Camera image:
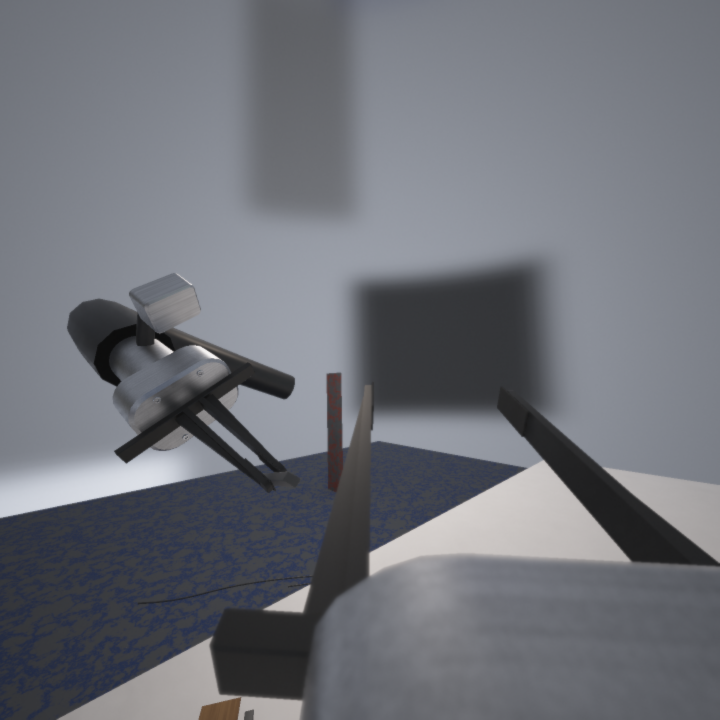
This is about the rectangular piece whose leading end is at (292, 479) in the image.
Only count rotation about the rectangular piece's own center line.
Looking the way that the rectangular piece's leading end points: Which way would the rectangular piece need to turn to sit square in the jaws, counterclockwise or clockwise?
counterclockwise
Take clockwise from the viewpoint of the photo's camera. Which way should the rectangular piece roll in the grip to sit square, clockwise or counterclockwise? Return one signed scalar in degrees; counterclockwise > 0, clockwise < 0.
-19
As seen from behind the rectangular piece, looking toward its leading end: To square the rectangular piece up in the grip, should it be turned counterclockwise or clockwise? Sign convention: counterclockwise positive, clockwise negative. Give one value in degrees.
+19
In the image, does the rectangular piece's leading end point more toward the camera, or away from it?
toward
